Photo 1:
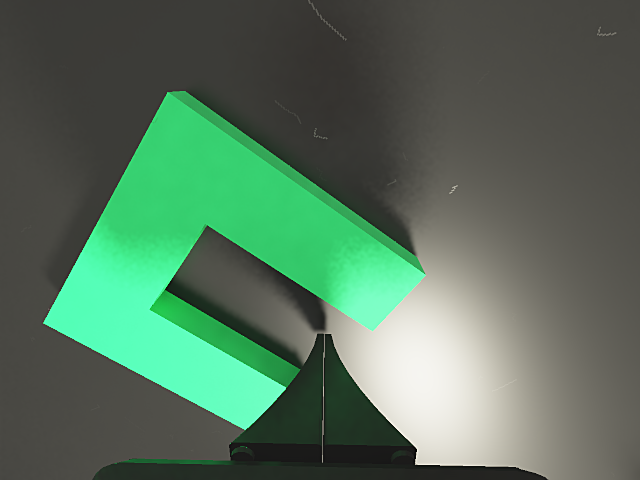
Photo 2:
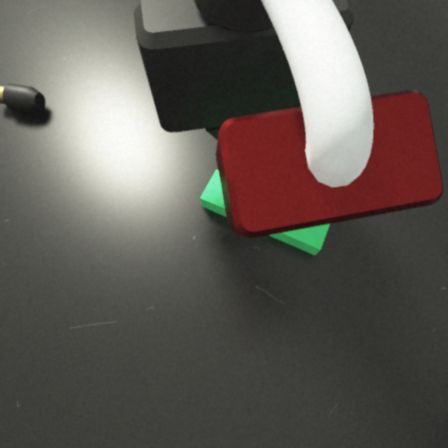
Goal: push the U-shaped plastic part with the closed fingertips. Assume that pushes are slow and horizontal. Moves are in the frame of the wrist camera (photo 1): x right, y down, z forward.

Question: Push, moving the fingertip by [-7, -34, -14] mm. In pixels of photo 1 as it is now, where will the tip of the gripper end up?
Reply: [302, 245]

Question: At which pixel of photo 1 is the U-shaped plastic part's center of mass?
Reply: [218, 281]

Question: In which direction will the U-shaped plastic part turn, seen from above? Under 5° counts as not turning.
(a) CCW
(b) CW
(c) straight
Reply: a
